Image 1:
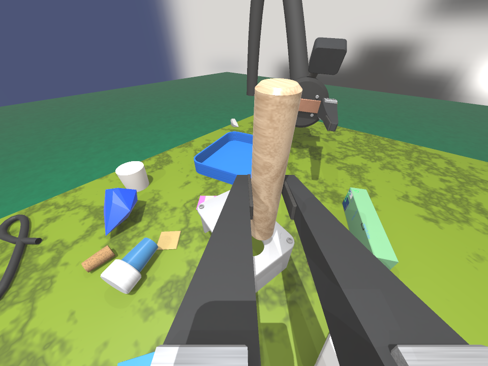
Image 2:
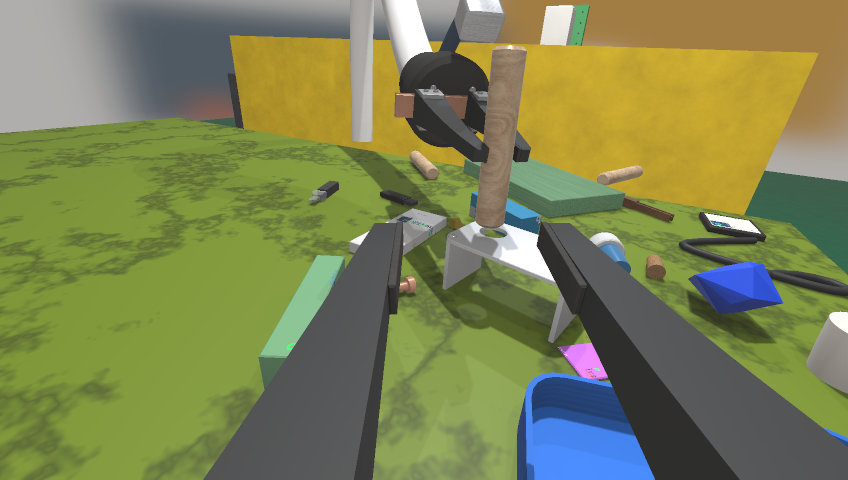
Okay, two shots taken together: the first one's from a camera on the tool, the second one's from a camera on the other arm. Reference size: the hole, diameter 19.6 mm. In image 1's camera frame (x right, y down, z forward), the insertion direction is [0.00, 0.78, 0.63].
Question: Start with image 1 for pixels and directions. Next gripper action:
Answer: Tilt the grasped piece's top 3 degrees away from the viewer, pivoting on its tip. Shift the grasped piece 0.63 cm to the left and 0.75 cm toward the viewer. Then guide it straight in.
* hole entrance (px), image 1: (252, 244)
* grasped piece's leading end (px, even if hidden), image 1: (261, 230)
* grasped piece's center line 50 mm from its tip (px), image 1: (266, 184)
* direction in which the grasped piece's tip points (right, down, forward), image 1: [0.00, 0.74, 0.67]
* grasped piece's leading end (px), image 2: (489, 224)
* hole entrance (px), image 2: (493, 232)
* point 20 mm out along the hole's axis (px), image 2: (497, 205)
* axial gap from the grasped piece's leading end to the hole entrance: 0.91 cm
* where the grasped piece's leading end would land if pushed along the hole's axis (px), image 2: (487, 236)
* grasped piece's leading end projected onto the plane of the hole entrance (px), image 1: (260, 237)
